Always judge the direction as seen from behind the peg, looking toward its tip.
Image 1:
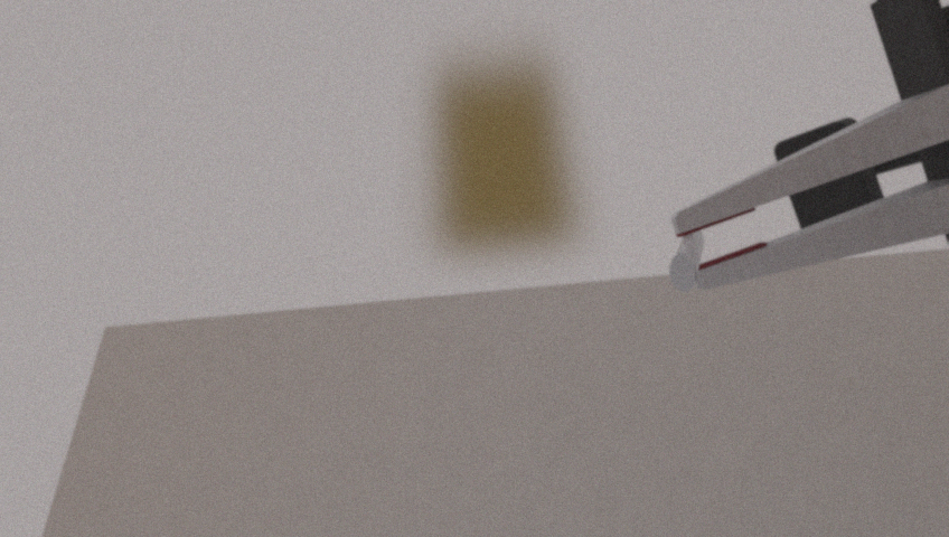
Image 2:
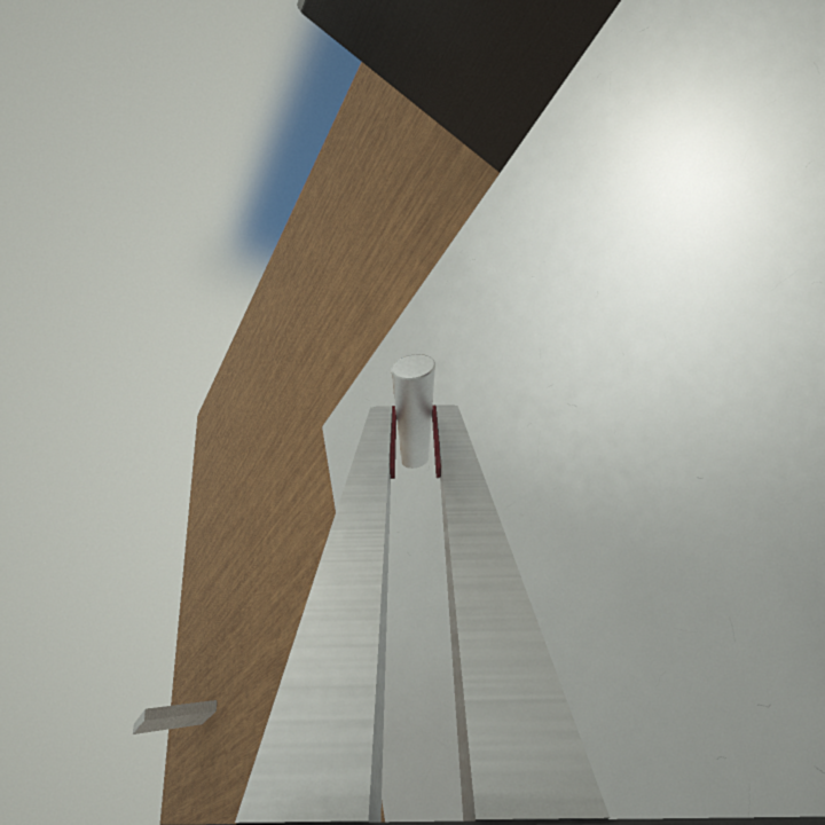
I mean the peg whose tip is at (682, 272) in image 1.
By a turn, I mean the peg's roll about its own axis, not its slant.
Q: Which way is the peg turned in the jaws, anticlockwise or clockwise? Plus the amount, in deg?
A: anticlockwise, 13 degrees
